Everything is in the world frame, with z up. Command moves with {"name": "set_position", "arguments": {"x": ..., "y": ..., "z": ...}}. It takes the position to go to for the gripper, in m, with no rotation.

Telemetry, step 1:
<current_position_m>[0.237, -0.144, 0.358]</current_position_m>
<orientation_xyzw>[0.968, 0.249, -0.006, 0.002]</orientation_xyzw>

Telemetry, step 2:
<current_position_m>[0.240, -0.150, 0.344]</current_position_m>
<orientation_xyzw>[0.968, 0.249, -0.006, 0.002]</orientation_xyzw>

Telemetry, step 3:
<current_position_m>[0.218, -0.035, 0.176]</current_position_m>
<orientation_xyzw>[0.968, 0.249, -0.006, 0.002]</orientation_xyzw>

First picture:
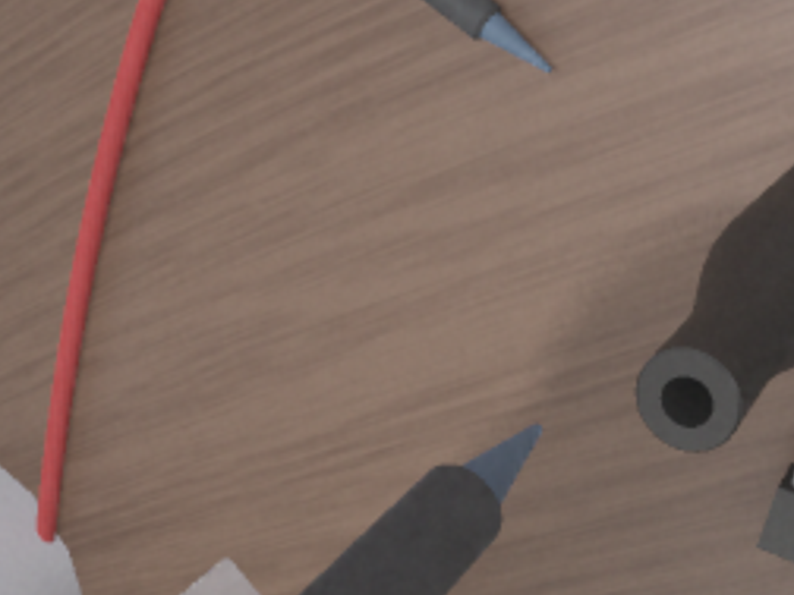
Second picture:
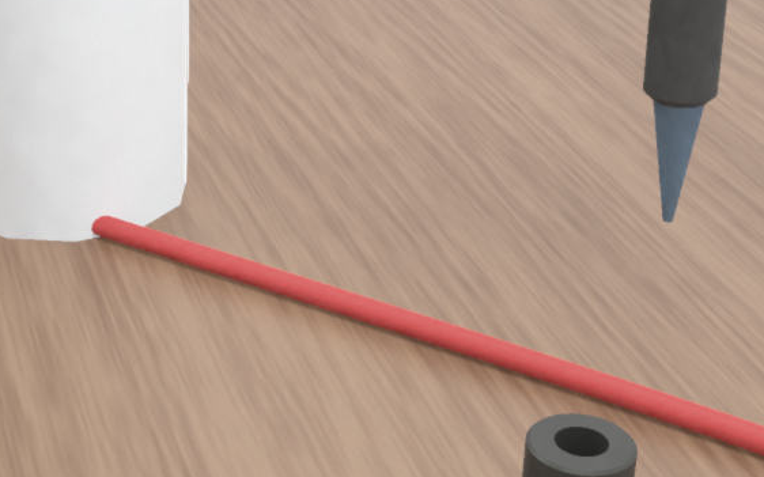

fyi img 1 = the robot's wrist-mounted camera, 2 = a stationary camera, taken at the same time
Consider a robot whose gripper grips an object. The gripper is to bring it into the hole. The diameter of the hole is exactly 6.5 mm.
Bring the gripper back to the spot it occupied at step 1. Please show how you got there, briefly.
Now at [0.218, -0.035, 0.176]
Move by [0.019, -0.109, 0.182]
x: 0.218 + 0.019 = 0.237
y: -0.035 - 0.109 = -0.144
z: 0.176 + 0.182 = 0.358
Answer: {"name": "set_position", "arguments": {"x": 0.237, "y": -0.144, "z": 0.358}}

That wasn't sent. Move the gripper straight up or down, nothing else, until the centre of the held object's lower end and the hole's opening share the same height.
{"name": "set_position", "arguments": {"x": 0.218, "y": -0.035, "z": 0.149}}
